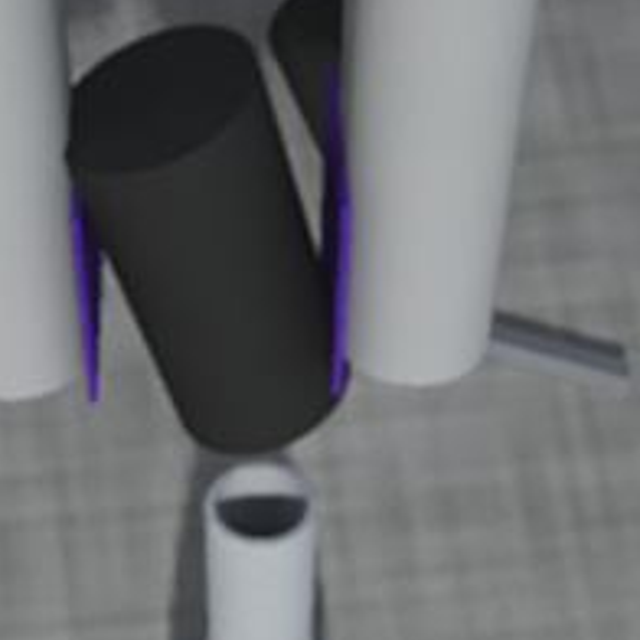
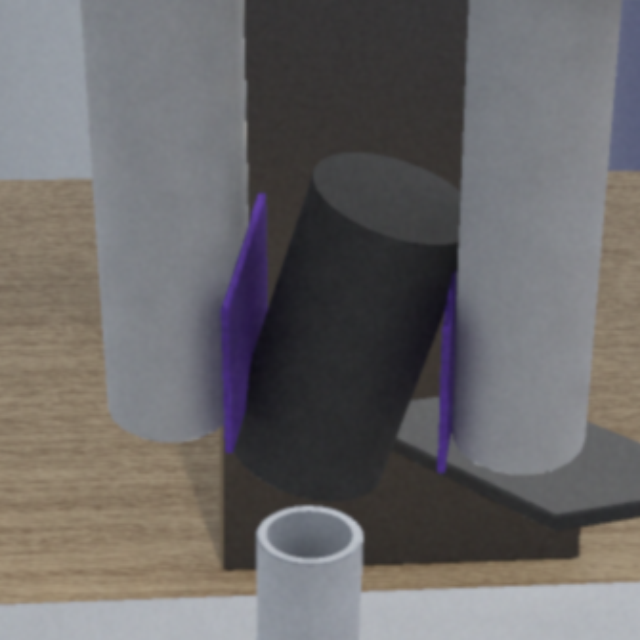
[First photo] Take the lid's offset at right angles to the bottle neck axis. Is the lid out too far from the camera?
Yes
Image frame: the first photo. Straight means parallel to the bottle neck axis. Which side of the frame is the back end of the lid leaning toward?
Left
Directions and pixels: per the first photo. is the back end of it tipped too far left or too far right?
left
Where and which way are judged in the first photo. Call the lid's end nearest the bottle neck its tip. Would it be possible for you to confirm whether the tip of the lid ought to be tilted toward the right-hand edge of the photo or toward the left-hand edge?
It ought to be tilted toward the left-hand edge.
